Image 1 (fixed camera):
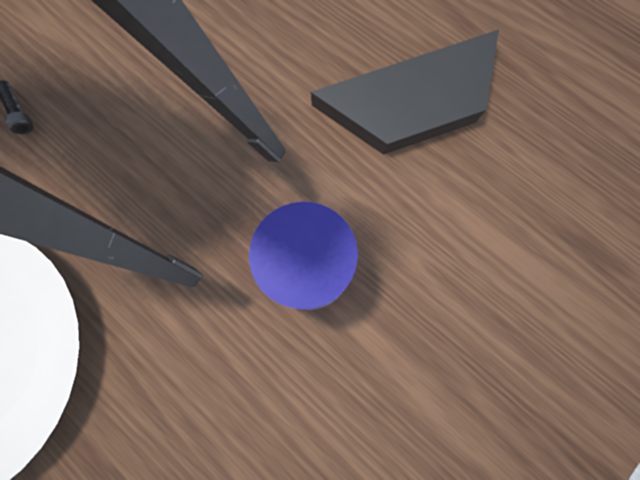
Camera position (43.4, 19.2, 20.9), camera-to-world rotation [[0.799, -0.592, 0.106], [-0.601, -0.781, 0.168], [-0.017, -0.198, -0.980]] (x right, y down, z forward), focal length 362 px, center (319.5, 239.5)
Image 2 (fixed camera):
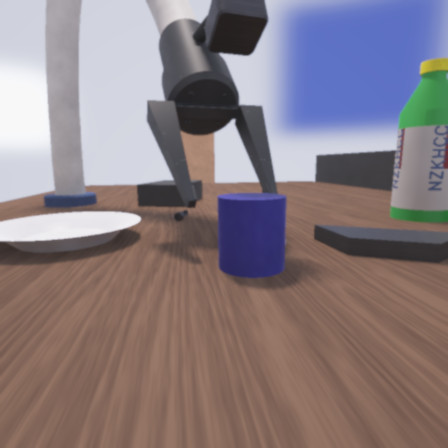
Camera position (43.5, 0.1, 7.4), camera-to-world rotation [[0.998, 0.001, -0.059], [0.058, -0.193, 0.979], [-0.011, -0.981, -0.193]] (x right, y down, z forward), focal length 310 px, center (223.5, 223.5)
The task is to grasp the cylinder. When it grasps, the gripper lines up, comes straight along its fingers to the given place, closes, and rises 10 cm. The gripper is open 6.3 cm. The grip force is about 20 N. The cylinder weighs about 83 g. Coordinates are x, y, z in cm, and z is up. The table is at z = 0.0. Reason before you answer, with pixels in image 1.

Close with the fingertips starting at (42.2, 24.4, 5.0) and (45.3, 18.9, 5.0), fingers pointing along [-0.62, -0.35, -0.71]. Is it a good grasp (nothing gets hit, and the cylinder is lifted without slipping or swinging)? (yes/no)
Open fingertips: (235, 234) and (365, 290)
Their height above the table: 5.0 cm
Way in: clear.
The fingers overlap it by 0.7 cm from their tips.
Width at the pads: 4.7 cm
Once gripped, the pads press on it head-on.
Weight: about 83 g
Center of mass: (306, 261)
The pads can hold that.
Answer: yes
